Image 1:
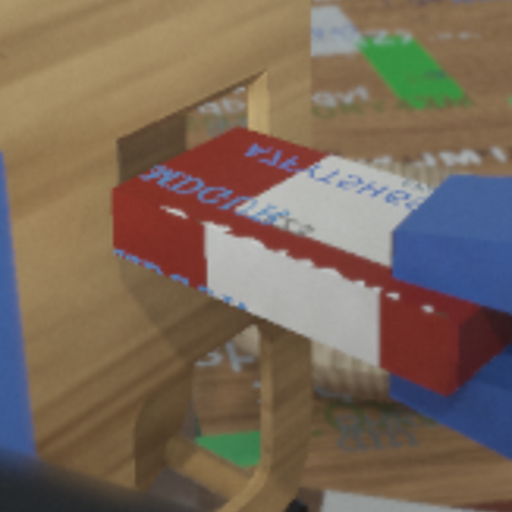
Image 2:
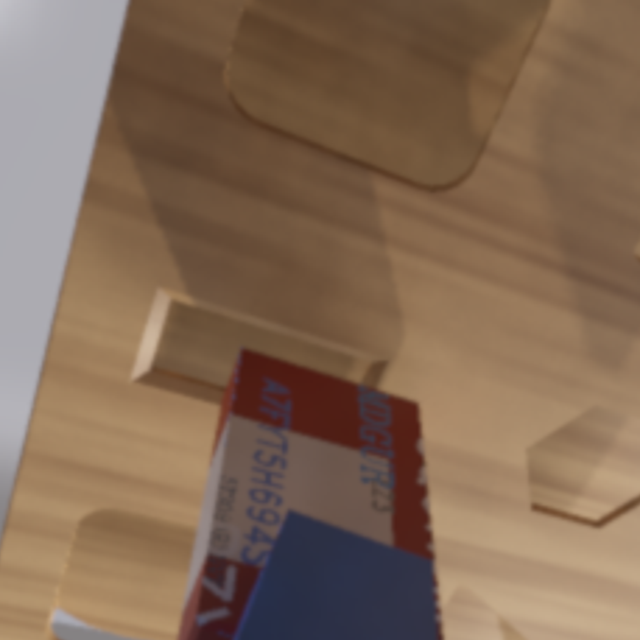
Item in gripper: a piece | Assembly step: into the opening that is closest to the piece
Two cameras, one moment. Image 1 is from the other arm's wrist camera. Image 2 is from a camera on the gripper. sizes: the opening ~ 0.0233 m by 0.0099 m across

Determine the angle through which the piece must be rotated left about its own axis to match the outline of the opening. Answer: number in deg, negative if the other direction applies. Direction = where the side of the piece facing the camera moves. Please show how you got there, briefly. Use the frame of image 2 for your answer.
Across its tip, its midline runs from (237, 372) to (402, 422)
Matched to the opening, that would run from (236, 373) to (402, 422)
So it's rolled about 1° right
Answer: 1

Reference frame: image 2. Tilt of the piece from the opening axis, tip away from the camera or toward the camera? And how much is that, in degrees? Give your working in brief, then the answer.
If it were straight, the piece would be seen about 35° from end-on
It's seen about 35° from end-on
Its tail end leans 35 - 35 = 0°
Answer: 0°

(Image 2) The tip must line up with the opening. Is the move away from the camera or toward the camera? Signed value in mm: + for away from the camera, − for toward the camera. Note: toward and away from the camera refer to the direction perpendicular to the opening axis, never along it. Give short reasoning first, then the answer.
Image 2: tip at (322, 398), opening at (261, 370)
Image 1: tip at (174, 185), opening at (197, 153)
Let g be the gap along the axis, d the offset away from image 2's camera, and s the offset to the right in image 2
s ≈ 7.1 mm
In image 2 it looks 2.3 mm out along the axis: 0.55 g + 0.83 d - 0.05 s = 2.3
In image 1 it looks -1.3 mm out along the axis: 0.8 g - 0.43 d - 0.42 s = -1.3
Solving: g = 2.8 mm, d = 1.3 mm
Answer: -1.3
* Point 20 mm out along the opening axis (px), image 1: (343, 203)
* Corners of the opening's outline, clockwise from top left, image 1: (126, 148), (259, 83), (261, 158), (130, 229)
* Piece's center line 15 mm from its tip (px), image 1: (284, 226)
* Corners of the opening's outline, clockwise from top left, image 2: (169, 302), (372, 366), (343, 429), (147, 374)
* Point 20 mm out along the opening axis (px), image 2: (247, 480)
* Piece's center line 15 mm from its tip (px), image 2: (319, 480)
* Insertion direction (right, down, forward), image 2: [-0.14, -0.59, 0.80]
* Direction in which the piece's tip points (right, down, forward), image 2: [-0.14, -0.59, 0.80]
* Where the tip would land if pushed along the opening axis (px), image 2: (322, 385)
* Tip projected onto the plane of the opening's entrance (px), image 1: (156, 178)
